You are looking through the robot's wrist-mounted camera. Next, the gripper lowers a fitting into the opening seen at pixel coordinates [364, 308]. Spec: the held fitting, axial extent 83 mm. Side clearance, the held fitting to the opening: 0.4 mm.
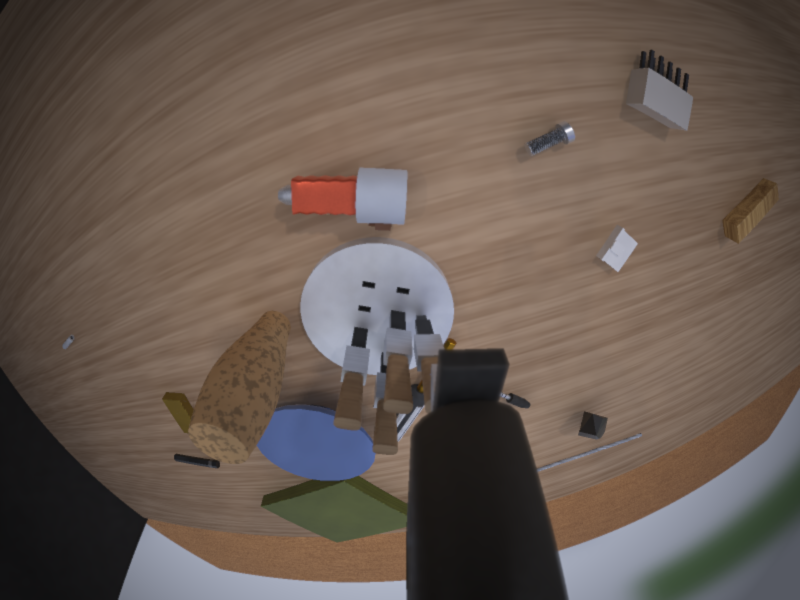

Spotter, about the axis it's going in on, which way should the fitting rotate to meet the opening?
Clockwise
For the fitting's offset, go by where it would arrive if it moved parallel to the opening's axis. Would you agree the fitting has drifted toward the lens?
No
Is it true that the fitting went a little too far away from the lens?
Yes
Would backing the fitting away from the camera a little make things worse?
Yes
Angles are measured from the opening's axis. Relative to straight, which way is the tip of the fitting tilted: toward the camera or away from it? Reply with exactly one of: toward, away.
away
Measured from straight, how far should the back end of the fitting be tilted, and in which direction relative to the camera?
8°, away from the camera
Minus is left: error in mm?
33.5 mm
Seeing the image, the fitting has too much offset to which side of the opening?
The right
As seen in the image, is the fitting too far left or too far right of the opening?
Too far right
